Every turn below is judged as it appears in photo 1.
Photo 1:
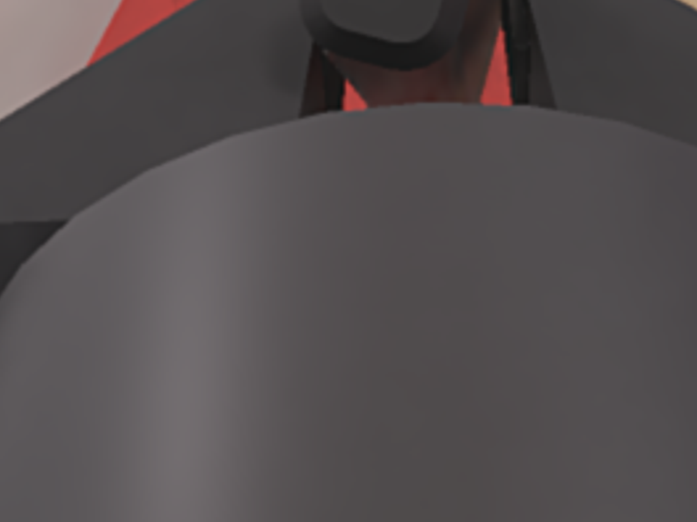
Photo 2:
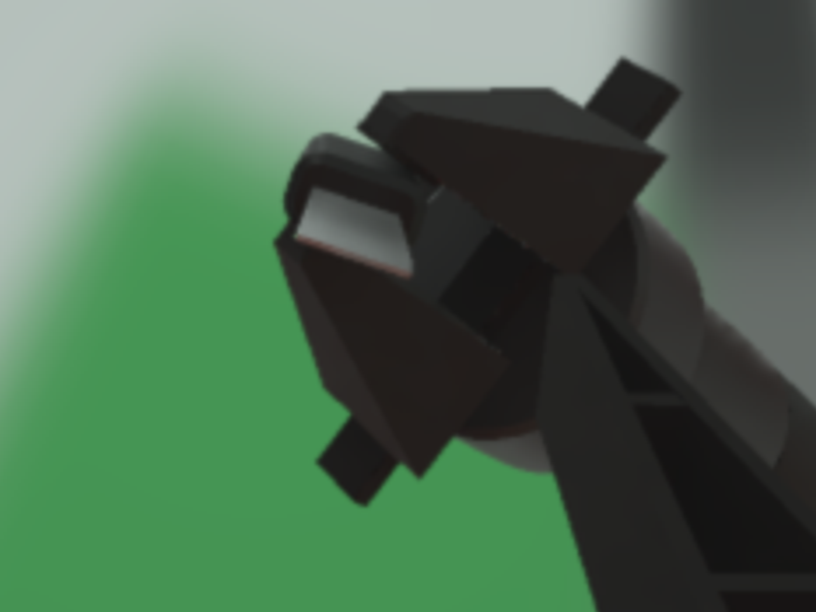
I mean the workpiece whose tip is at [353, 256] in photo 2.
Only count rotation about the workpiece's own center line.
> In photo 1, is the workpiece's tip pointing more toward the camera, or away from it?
away

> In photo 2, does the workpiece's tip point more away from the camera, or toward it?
toward

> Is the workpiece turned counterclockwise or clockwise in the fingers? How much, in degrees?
clockwise, 17°

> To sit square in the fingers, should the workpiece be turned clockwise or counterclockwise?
counterclockwise
